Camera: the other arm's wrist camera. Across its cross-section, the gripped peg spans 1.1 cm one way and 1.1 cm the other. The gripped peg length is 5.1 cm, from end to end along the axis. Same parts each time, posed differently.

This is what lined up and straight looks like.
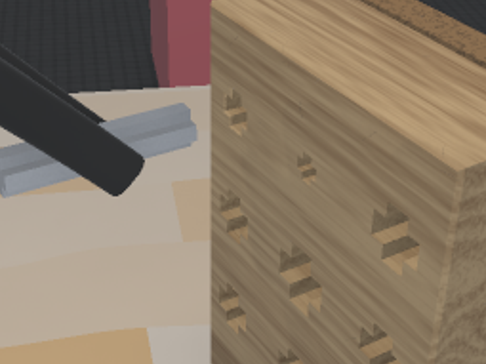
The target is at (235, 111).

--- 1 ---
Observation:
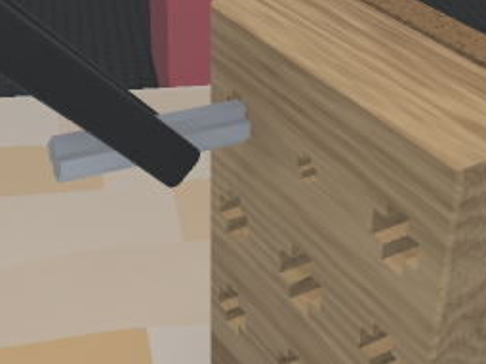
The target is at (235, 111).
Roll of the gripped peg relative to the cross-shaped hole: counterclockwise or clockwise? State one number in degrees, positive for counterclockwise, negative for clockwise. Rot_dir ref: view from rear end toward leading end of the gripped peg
0

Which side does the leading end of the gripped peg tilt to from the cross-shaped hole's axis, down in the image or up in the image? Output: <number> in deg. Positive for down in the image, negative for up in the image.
3

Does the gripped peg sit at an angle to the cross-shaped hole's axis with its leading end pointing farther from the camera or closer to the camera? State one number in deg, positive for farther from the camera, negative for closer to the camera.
-5

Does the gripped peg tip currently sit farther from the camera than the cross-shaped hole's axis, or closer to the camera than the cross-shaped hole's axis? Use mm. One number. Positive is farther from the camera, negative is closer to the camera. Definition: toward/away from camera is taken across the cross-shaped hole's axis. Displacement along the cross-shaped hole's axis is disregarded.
-3.4

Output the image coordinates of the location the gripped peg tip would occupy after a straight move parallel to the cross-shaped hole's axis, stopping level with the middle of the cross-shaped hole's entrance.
(243, 120)

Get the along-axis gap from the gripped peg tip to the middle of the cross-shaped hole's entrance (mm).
0.7 mm

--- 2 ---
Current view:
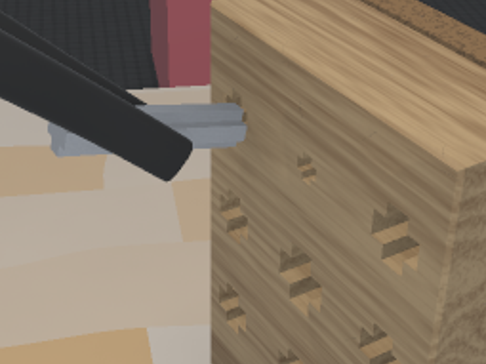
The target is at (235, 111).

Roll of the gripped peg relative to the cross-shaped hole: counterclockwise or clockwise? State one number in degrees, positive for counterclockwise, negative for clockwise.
0

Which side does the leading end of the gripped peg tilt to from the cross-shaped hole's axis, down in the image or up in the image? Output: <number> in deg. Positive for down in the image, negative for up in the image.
11

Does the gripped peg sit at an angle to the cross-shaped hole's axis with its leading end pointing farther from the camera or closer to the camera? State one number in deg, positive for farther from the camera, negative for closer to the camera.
6

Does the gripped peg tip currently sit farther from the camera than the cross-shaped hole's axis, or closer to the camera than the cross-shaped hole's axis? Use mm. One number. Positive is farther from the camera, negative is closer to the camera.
-0.7

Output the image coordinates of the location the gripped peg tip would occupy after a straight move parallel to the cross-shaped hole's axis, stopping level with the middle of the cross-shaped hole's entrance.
(239, 123)

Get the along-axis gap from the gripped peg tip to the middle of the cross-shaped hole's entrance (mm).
1.4 mm

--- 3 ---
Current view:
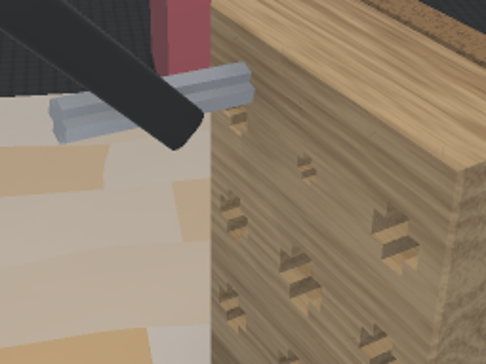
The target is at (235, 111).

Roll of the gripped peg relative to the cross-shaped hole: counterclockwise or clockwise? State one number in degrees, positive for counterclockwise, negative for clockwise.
-16

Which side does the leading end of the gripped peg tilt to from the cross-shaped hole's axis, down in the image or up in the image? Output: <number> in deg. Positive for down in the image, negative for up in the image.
2

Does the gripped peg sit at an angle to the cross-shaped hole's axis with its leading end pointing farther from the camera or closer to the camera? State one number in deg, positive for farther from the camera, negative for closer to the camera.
0

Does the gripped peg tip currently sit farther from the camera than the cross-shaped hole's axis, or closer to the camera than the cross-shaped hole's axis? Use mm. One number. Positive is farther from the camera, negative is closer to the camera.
-9.6

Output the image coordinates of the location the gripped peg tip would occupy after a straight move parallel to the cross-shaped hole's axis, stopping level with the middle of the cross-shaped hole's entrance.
(244, 82)

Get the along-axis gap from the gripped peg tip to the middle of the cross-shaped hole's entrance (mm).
0.4 mm

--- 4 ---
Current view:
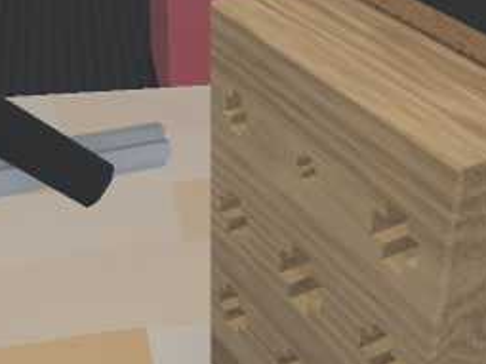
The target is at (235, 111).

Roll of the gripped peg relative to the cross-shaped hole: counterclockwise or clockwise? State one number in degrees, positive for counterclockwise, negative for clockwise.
11

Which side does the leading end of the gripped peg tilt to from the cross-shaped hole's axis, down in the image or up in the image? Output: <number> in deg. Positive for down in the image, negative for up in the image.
5

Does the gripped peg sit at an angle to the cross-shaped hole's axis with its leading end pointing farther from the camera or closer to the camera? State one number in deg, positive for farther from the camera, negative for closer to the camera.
-2

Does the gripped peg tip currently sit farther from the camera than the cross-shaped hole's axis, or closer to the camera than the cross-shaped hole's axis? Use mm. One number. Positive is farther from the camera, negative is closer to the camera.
2.6

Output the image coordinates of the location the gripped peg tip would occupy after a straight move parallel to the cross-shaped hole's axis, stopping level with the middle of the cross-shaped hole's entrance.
(234, 124)

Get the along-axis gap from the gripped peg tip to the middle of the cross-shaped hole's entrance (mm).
22.2 mm

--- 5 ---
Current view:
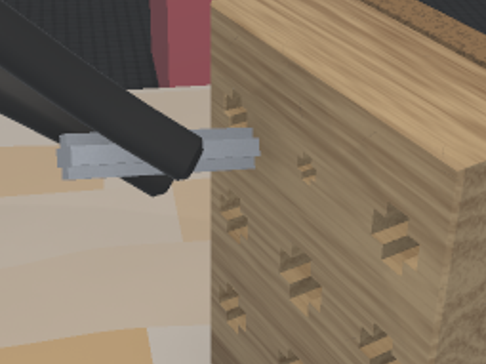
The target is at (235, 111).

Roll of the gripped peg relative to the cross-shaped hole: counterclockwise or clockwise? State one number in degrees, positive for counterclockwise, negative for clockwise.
31

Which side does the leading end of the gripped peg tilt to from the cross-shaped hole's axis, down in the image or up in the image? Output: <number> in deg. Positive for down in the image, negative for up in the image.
12

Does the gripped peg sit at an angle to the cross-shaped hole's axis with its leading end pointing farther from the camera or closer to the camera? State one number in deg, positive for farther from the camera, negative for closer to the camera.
2

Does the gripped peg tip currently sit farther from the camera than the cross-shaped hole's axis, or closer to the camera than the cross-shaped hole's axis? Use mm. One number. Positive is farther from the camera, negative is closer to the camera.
-4.9

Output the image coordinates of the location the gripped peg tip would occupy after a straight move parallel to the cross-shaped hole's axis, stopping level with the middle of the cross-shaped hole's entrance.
(253, 147)

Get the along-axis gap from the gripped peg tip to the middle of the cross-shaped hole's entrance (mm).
1.3 mm

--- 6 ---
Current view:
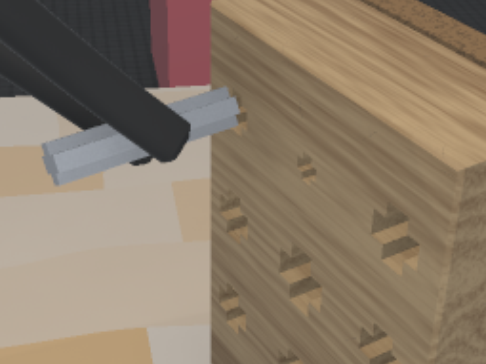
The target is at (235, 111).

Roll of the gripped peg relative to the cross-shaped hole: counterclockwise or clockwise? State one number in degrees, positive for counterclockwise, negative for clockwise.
30

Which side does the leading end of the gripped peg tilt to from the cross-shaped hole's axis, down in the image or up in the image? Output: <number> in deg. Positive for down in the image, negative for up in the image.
-3

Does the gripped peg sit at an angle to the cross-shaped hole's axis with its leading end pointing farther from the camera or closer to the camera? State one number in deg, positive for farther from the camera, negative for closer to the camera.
-2

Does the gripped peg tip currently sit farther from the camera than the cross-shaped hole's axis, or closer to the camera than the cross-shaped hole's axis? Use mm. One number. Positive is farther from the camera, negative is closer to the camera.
-1.0

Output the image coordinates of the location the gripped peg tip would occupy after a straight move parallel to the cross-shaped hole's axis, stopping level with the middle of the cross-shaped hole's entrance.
(235, 104)

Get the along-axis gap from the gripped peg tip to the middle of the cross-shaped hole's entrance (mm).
1.9 mm

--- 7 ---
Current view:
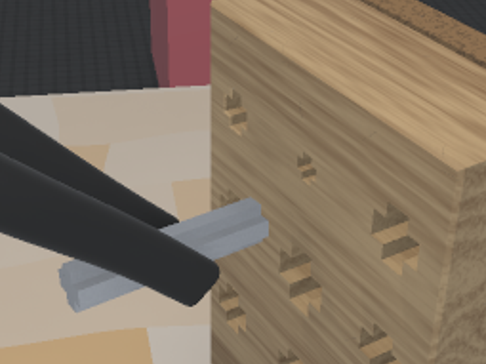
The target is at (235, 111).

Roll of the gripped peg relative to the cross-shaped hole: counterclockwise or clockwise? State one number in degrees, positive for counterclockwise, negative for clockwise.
5

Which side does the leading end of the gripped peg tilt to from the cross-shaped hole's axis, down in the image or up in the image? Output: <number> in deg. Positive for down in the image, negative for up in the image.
-2

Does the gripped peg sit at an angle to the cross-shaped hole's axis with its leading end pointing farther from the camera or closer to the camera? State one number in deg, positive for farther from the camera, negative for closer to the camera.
1

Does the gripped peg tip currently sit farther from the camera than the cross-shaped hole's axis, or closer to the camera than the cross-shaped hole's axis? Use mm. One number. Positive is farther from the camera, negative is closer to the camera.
-14.6

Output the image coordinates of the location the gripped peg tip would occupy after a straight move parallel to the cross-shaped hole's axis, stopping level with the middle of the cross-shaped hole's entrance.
(290, 208)

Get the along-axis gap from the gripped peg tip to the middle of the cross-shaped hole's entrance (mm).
10.5 mm
